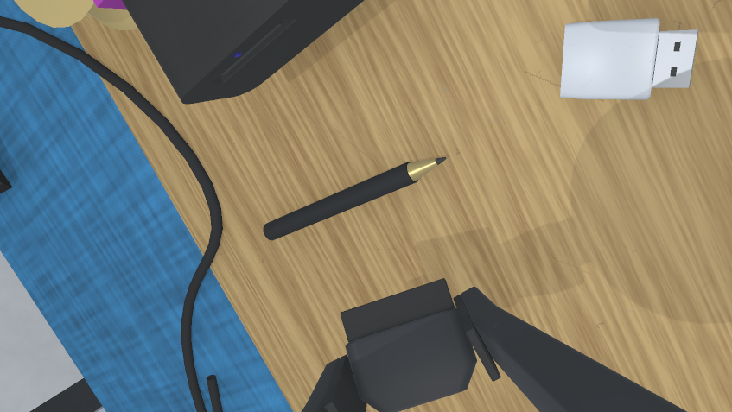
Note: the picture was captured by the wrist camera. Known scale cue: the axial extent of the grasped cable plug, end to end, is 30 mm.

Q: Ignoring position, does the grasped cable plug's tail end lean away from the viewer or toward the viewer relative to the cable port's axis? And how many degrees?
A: toward, 18°
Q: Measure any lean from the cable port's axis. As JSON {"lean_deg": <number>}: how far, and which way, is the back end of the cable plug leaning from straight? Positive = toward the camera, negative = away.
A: {"lean_deg": 18}
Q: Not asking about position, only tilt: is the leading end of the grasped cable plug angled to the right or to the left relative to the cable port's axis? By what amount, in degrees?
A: right, 12°
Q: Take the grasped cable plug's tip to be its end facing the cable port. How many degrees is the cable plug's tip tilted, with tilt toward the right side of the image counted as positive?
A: 12°
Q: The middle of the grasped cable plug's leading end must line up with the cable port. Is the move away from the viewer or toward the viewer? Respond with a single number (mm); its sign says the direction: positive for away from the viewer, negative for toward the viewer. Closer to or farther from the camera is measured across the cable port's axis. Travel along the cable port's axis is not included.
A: -1.1
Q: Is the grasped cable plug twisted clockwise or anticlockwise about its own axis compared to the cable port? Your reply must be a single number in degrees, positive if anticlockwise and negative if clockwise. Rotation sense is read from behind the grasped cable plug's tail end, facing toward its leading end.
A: -27
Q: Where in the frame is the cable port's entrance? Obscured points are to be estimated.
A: (251, 53)
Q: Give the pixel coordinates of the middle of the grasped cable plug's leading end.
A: (392, 295)
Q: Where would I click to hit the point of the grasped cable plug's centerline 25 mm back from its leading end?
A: (420, 383)
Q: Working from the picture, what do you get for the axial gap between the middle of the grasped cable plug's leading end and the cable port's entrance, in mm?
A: 75.8 mm
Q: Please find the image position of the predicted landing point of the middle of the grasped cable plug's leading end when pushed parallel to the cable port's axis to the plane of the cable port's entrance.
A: (255, 52)
